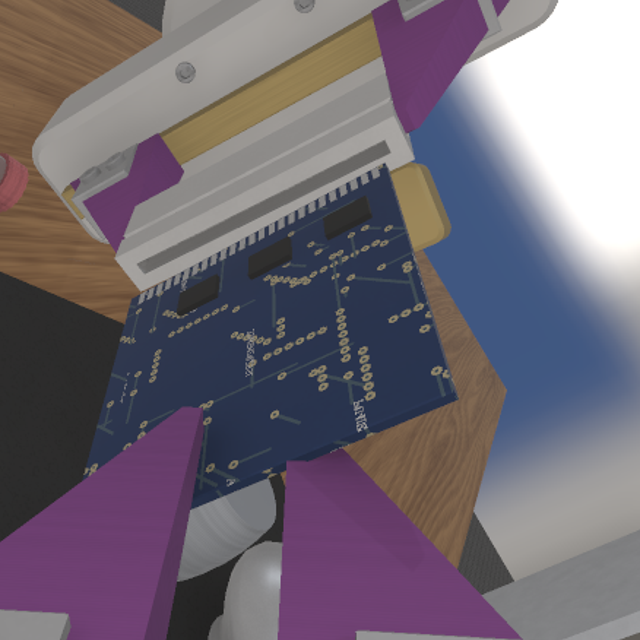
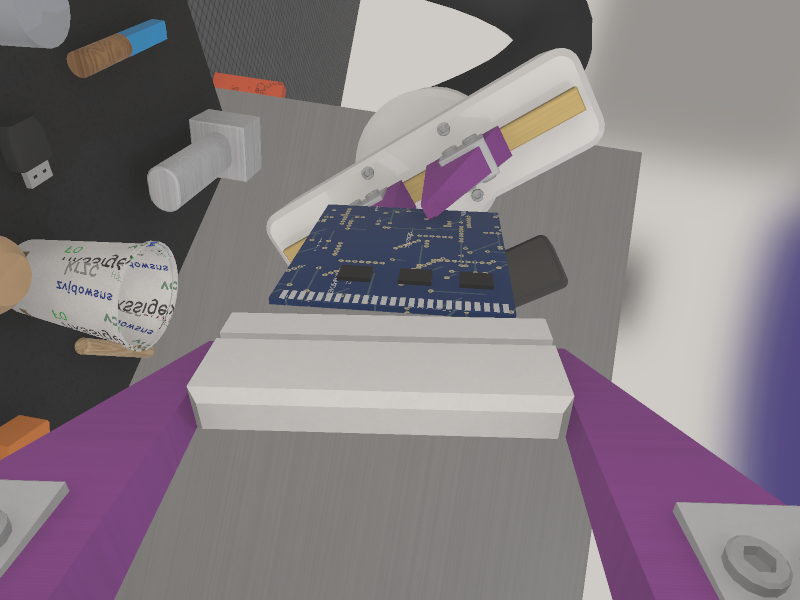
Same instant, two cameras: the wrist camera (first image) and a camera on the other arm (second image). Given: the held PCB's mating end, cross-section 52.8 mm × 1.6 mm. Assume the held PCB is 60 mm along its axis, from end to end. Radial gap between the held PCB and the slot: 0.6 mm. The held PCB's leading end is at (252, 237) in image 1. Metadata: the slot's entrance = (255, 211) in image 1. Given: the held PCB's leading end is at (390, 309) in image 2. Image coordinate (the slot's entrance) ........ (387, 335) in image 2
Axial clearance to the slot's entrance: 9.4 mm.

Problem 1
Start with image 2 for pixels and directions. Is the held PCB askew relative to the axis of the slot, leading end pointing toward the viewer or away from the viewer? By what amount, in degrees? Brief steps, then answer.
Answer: Leading end at (390, 309)
50 mm back along its center line: (409, 222)
If it were straight, that would be at (399, 222)
The difference has a component of 1.2 px toward the viewer
At about 3.18 px/mm, that's 1.2 / 3.18 = 0.4 mm
Its back end leans asin(0.4 / 50) = 0° that way
Final answer: 0°

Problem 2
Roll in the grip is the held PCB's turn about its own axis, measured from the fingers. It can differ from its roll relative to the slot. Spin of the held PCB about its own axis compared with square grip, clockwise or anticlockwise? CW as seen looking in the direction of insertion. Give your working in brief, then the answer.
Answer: Across its leading end, its midline runs from (271, 301) to (512, 317)
Square in the fingers, that would run from (294, 353) to (502, 258)
So it's rolled about 31° anticlockwise
Final answer: Anticlockwise

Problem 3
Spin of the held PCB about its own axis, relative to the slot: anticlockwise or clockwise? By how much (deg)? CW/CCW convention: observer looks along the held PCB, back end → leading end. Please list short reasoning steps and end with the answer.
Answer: Across its leading end, its midline runs from (271, 301) to (512, 317)
Matched to the slot, that would run from (271, 303) to (513, 315)
So it's rolled about 1° anticlockwise
Final answer: 1° anticlockwise

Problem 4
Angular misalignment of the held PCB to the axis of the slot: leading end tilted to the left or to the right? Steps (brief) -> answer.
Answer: Leading end at (390, 309)
50 mm back along its center line: (409, 222)
If it were straight, that would be at (399, 222)
The difference has a component of 9.8 px to the right
At about 3.38 px/mm, that's 9.8 / 3.38 = 2.9 mm
Its back end leans asin(2.9 / 50) = 3° that way, so its leading end points to the left
Final answer: Left
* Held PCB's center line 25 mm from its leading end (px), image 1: (249, 316)
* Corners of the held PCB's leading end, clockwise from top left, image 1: (134, 296), (381, 163), (385, 171), (139, 302)
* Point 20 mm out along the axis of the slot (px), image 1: (247, 268)
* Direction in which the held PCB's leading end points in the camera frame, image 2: [-0.10, 0.50, -0.86]
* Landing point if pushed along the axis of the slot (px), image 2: (387, 334)
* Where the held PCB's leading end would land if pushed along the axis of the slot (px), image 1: (256, 212)

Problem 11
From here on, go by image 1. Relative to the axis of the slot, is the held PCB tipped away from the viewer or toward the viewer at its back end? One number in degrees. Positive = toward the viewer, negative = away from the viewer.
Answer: +2

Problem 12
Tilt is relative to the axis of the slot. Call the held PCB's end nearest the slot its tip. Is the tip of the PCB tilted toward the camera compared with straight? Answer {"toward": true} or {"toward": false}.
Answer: {"toward": false}
